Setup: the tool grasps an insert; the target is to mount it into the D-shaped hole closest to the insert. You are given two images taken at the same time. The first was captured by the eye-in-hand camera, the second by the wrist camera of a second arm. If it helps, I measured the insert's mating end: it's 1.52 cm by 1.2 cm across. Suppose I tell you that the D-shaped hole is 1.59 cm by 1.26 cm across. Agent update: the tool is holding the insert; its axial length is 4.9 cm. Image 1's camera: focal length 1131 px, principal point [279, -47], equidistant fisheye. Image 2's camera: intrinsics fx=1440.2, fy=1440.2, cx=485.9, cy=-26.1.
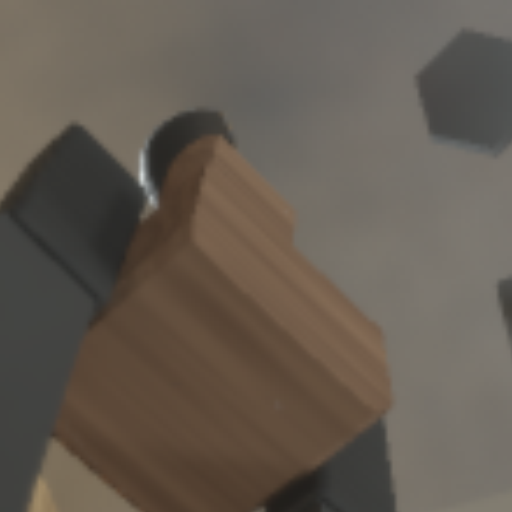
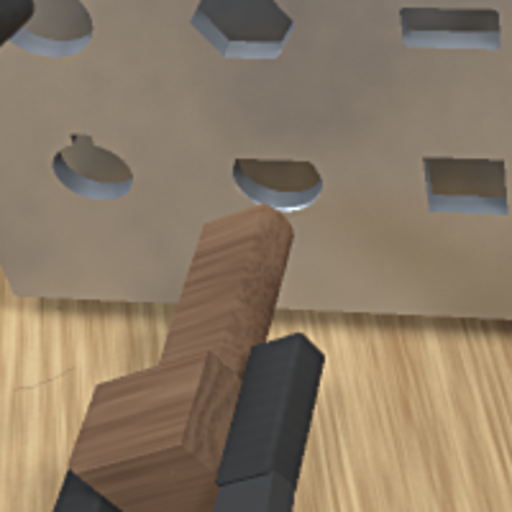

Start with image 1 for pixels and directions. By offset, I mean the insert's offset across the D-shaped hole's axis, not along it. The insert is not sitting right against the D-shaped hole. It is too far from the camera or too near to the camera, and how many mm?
Too near to the camera, by 2.8 mm.

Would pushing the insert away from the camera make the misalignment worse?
No

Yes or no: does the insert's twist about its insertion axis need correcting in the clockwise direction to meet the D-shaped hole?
Yes

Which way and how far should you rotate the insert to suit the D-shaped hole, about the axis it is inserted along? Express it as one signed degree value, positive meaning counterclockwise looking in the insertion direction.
-28°

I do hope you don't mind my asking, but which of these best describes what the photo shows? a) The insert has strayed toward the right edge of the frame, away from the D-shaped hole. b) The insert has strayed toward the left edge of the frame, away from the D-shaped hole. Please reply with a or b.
a

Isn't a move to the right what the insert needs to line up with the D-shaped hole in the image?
No
